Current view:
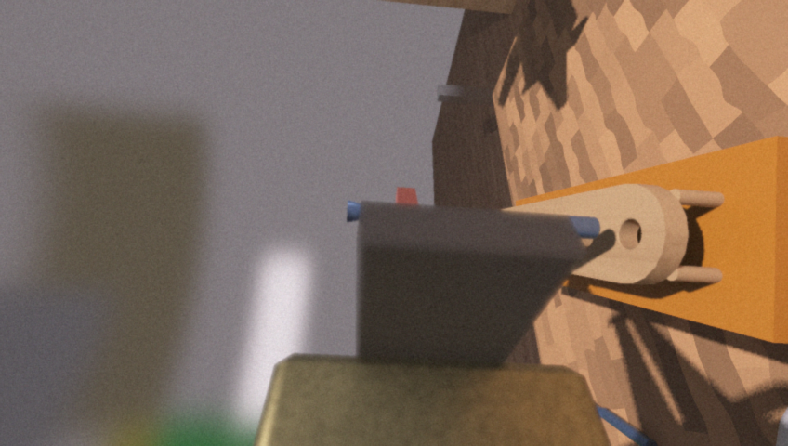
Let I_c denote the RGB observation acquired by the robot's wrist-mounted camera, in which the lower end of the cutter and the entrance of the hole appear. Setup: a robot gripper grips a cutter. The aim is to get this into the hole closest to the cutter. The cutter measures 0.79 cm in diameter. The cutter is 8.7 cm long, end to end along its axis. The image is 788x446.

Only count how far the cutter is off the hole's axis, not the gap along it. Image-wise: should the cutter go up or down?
Down
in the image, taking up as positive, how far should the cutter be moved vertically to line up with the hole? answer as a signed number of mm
-1 mm
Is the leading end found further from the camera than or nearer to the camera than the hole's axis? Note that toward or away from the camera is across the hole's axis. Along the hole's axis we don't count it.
further
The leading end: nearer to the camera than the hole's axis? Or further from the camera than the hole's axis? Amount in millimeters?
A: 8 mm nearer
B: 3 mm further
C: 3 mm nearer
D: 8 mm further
B
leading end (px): (594, 228)
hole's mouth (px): (628, 234)
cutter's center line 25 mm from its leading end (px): (525, 223)
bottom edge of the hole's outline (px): (627, 249)
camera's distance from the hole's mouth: 14.1 cm
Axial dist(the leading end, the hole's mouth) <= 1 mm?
no
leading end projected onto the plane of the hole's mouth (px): (622, 230)
